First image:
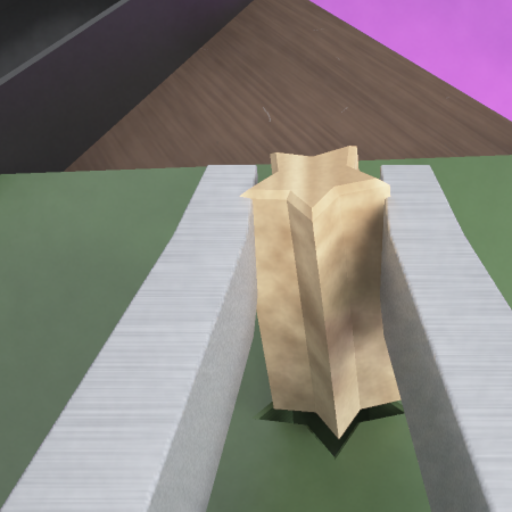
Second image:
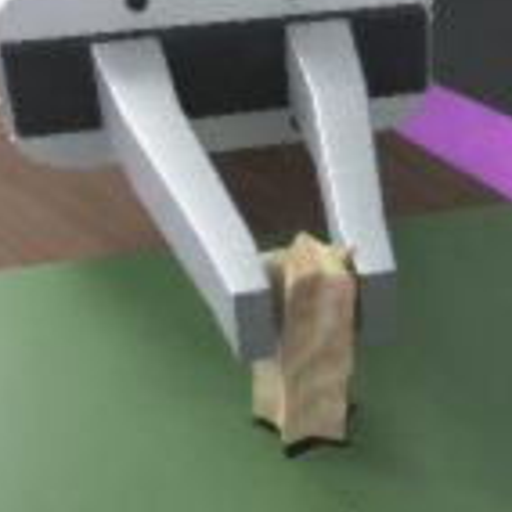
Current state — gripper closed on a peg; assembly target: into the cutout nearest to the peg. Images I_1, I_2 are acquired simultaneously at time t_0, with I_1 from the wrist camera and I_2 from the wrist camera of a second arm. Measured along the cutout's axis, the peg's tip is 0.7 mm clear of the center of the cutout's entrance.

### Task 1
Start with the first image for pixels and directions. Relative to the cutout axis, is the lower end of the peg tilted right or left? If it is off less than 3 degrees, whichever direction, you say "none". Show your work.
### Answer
Lower end at [338, 393]
30 mm back along its center line: [317, 221]
If it were straight, that would be at [334, 219]
The difference has a component of 16.7 px left
At about 7.87 px/mm, that's 16.7 / 7.87 = 2.1 mm
Its upper end leans asin(2.1 / 30) = 4° that way, so its lower end points right
Answer: Right
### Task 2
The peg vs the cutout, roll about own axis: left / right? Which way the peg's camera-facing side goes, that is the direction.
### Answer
Left
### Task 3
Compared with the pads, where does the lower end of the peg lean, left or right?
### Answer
Right
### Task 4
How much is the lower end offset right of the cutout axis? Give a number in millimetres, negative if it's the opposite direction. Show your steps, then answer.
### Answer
Lower end at [338, 393], cutout at [330, 396]
Gap along the axis ≈ 0.7 mm
Pushed straight in, it lands at [338, 396]
Its miss has a component of 7.2 px right
Scale that way ≈ 6.78 px/mm
Offset = 7.2 / 6.78 = 1.1 mm
Answer: 1.1
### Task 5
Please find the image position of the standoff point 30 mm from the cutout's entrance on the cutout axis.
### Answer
[326, 224]
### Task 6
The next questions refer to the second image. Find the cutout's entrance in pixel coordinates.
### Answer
[310, 422]
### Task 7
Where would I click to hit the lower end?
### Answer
[304, 420]
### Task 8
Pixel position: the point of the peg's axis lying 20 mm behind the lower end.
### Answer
[309, 335]
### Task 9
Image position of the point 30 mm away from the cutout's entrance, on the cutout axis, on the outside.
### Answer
[306, 294]
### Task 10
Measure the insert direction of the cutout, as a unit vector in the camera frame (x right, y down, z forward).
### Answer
[-0.08, 0.77, 0.63]
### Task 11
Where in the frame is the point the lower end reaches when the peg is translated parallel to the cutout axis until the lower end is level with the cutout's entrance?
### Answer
[304, 423]
